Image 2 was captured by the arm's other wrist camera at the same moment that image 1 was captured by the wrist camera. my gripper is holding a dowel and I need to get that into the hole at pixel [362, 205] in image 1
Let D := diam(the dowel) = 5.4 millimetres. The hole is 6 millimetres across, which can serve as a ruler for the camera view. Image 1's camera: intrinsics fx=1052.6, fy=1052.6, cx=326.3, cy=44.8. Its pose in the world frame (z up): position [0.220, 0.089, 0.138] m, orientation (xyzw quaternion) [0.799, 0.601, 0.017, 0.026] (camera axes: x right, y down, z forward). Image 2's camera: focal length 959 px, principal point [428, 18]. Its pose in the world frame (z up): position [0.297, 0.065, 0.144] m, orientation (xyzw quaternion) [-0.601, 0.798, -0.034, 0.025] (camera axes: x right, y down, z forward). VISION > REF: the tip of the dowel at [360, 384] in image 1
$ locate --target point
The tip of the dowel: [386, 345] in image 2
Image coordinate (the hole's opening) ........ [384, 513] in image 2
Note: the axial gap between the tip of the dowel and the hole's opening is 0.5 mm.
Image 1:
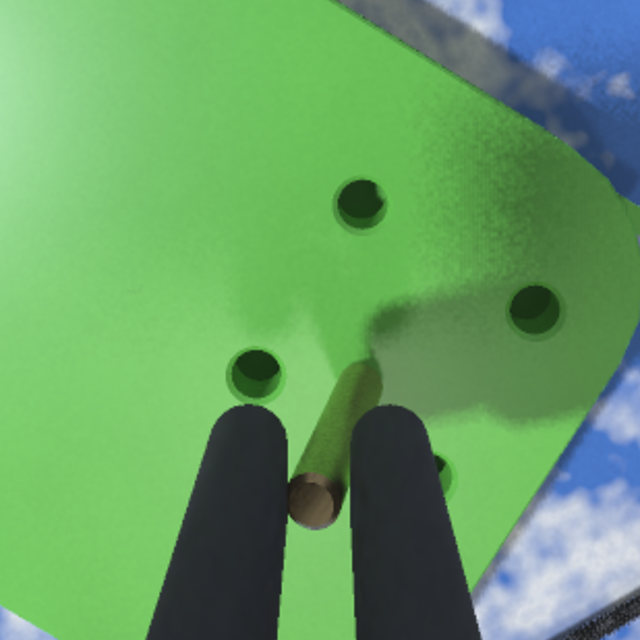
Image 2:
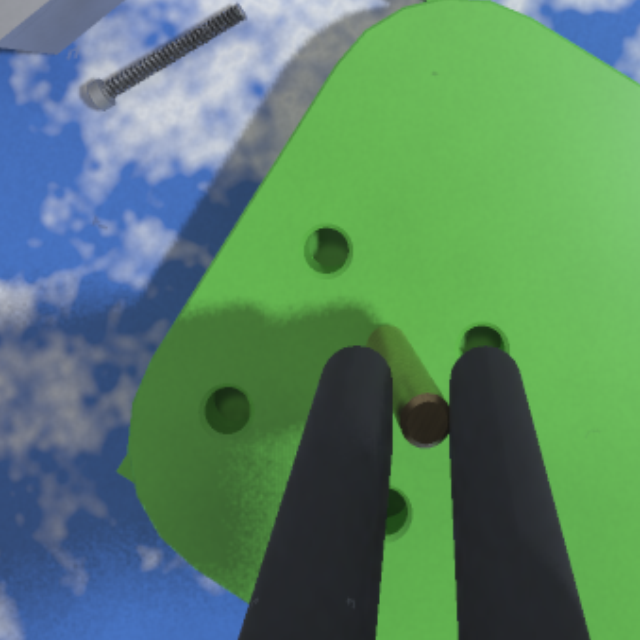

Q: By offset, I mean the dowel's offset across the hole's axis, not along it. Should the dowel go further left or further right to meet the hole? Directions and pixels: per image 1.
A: right

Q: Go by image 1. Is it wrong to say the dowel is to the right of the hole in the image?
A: Yes

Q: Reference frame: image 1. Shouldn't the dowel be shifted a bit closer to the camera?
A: Yes

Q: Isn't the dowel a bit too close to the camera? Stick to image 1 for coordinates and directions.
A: No

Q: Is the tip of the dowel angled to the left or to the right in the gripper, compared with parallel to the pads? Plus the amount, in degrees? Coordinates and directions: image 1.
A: 11 degrees right

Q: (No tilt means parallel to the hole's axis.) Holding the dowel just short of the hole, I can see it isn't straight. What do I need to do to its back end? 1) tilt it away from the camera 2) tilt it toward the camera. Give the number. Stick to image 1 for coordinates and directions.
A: 1

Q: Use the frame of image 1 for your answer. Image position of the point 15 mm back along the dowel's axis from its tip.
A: [339, 437]

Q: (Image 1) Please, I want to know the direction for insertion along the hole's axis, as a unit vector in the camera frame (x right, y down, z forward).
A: [0.00, -0.06, 1.00]

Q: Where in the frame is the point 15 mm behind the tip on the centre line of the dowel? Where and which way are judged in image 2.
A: [404, 379]

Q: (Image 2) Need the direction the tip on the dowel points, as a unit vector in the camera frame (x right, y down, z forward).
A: [-0.18, 0.07, 0.98]

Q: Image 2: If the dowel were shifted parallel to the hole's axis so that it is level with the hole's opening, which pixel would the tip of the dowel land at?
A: [386, 344]

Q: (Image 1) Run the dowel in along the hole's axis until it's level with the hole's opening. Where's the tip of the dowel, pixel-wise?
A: [360, 382]

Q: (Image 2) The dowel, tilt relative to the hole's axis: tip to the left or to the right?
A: left

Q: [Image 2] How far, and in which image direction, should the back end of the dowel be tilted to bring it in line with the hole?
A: 10° to the left

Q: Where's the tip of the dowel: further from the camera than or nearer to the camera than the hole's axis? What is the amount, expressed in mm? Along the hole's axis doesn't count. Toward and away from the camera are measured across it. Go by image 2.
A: 21 mm nearer

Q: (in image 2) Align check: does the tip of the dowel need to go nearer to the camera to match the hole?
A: no
